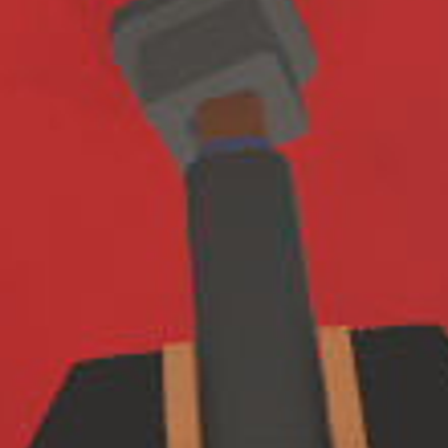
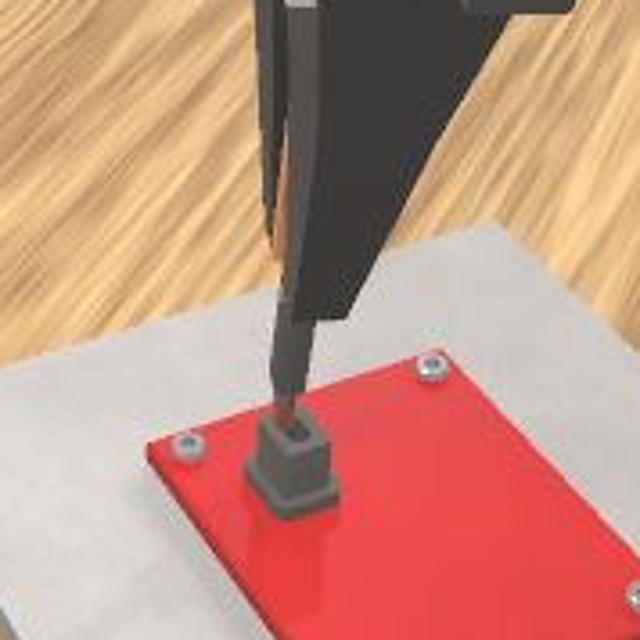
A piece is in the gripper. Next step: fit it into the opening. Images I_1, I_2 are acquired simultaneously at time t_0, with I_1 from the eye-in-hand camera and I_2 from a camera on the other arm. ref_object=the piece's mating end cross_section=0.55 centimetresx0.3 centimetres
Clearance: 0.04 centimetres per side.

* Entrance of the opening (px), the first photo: [228, 118]
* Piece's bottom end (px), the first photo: [230, 110]
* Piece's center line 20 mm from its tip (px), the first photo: [250, 289]
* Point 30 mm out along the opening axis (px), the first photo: [284, 374]
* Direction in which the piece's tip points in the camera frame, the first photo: [0.01, -0.63, 0.78]
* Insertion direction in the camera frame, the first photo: [-0.04, -0.58, 0.82]
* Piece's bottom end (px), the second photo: [281, 419]
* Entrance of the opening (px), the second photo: [294, 429]
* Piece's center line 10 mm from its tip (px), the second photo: [288, 371]
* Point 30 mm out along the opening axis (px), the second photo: [303, 273]
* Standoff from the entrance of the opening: 0.24 cm
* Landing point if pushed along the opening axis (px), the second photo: [281, 430]
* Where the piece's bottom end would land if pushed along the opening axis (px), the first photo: [226, 94]

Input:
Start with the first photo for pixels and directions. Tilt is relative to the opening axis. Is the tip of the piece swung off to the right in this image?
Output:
Yes.

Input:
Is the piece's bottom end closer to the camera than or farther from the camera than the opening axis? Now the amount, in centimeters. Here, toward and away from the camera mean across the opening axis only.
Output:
0.22 cm closer

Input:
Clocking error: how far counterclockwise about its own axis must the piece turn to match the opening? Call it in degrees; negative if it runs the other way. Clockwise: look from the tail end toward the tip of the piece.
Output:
18

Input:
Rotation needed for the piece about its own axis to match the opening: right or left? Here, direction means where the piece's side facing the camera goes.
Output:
Left

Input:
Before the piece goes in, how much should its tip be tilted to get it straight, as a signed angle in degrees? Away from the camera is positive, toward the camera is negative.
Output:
+3°

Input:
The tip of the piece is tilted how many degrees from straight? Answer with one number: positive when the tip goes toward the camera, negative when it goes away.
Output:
+3°
